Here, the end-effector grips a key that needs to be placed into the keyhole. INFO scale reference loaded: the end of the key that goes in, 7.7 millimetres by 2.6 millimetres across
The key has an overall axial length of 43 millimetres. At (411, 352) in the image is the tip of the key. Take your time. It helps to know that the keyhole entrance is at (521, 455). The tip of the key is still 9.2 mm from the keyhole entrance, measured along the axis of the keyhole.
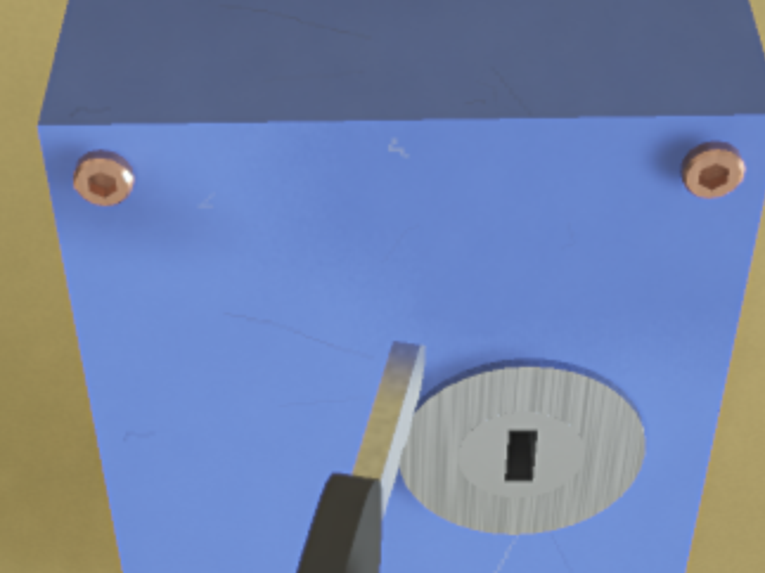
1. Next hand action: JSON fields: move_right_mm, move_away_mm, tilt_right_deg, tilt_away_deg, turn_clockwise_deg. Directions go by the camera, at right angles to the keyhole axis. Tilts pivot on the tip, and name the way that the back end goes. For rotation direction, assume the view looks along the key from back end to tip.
{"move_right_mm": 10.4, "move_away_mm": 25.1, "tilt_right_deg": 12, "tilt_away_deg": 3, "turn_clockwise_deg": -1}
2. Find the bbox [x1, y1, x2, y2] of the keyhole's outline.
[504, 429, 538, 480]
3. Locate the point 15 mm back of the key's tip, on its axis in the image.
(379, 463)
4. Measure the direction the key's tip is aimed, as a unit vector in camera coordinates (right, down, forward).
[0.24, -0.69, 0.68]
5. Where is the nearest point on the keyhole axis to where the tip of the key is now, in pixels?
(526, 519)
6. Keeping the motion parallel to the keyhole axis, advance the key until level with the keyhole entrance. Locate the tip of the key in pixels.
(410, 288)
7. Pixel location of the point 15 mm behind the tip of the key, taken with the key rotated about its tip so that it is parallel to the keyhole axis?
(414, 469)
